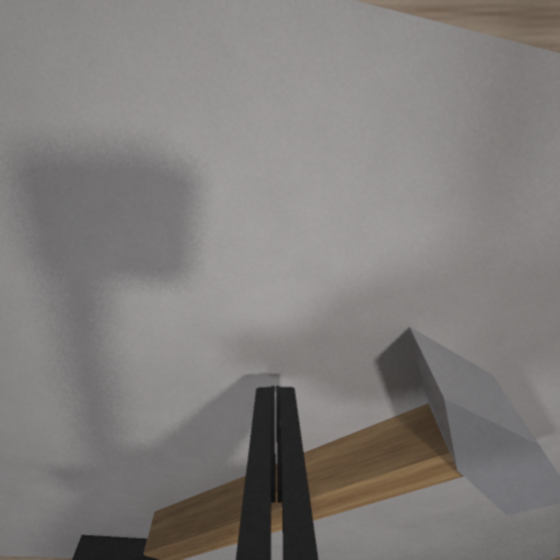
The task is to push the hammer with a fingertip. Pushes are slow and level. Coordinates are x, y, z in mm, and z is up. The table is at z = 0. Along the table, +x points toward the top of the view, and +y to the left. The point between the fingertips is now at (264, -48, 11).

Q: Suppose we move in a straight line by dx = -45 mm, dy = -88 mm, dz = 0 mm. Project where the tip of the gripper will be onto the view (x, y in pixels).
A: (469, 447)

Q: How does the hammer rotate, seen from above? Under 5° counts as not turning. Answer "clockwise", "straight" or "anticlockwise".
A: anticlockwise
